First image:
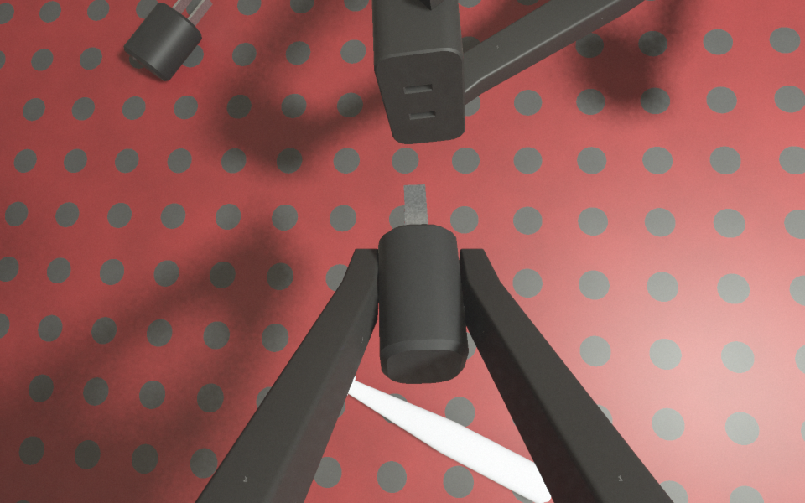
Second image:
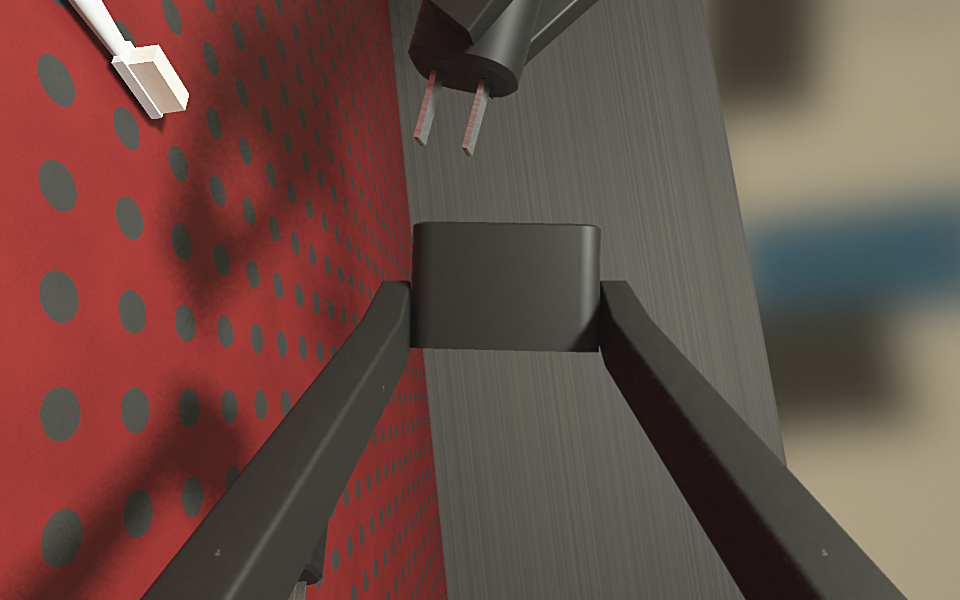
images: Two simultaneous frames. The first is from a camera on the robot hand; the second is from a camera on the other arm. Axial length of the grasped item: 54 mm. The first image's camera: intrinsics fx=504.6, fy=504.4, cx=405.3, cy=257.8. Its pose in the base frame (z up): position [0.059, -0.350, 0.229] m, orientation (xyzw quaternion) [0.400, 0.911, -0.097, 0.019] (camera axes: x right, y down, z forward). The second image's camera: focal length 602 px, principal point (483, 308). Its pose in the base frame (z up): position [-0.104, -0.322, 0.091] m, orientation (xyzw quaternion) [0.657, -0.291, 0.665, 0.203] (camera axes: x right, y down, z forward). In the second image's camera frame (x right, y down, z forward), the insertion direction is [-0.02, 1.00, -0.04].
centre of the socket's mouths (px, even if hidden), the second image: (510, 231)
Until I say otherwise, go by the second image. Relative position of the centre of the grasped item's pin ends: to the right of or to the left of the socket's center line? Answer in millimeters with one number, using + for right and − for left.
-17.0
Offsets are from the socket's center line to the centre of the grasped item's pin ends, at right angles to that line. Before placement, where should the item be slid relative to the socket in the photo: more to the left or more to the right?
It should be slid more to the right.
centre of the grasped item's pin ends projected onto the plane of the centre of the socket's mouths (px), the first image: (410, 136)
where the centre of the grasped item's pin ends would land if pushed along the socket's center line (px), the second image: (440, 233)
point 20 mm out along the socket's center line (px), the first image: (424, 165)
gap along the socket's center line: 21.7 mm
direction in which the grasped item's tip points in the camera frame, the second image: [-0.26, 0.97, 0.00]
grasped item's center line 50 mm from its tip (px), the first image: (423, 354)
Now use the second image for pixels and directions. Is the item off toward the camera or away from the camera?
away from the camera
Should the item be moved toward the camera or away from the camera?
toward the camera
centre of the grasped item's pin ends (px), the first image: (414, 199)
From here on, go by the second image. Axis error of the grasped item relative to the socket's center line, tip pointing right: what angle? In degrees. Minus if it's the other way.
-14
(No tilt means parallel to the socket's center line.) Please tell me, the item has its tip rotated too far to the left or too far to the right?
Too far to the left.
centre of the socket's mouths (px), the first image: (420, 102)
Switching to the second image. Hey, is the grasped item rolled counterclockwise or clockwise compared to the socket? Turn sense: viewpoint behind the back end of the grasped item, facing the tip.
clockwise
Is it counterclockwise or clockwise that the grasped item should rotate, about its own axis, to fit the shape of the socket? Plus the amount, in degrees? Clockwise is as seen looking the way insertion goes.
counterclockwise, 8°
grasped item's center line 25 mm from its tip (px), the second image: (468, 52)
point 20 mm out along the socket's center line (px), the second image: (511, 149)
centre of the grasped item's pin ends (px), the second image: (442, 147)
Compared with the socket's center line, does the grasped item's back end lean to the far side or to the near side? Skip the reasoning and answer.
near side
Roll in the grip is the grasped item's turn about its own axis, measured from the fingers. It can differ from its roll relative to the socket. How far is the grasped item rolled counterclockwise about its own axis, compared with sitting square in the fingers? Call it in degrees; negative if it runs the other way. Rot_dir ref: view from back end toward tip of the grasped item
1
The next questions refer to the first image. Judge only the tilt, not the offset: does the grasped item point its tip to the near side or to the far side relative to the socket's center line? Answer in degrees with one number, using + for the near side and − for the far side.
-14
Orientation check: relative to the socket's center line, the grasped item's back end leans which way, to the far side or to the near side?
near side
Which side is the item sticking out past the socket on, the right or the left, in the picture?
left
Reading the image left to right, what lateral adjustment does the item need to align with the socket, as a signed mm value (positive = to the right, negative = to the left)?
+3.5 mm
